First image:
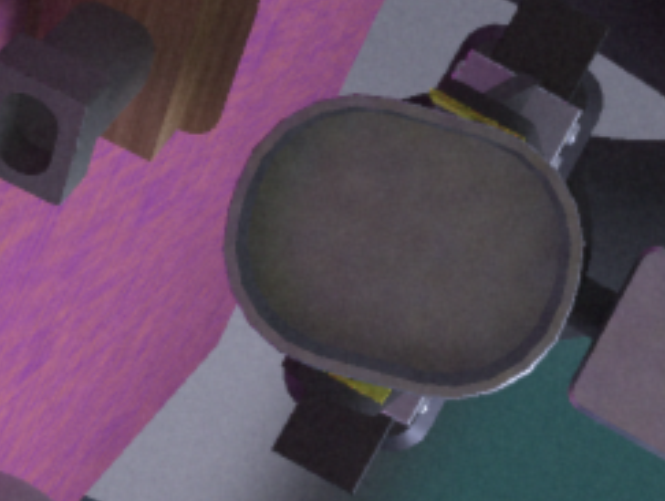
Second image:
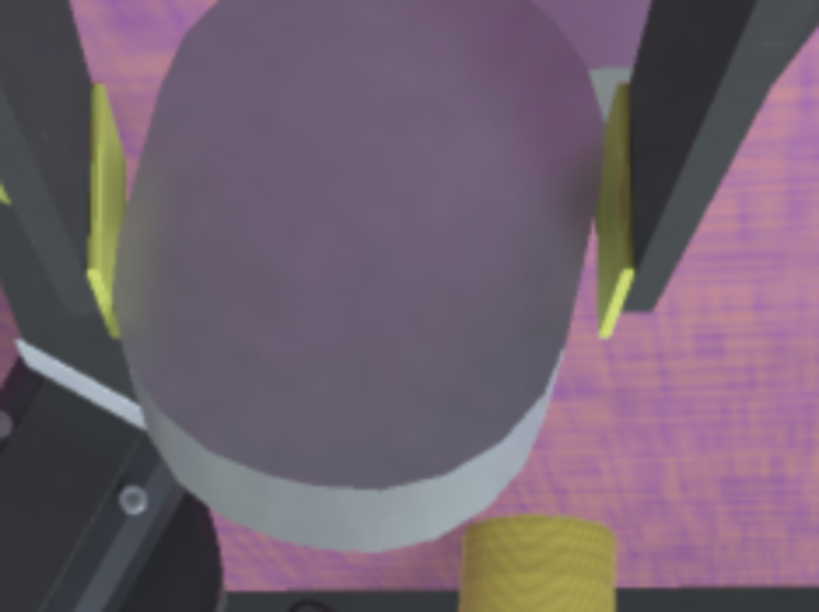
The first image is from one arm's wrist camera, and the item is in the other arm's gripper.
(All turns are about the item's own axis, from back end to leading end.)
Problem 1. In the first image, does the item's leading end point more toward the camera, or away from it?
Toward
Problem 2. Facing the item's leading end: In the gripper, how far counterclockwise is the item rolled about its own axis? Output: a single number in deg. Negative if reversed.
13
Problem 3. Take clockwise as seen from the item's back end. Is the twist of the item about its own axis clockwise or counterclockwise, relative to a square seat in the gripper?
Clockwise
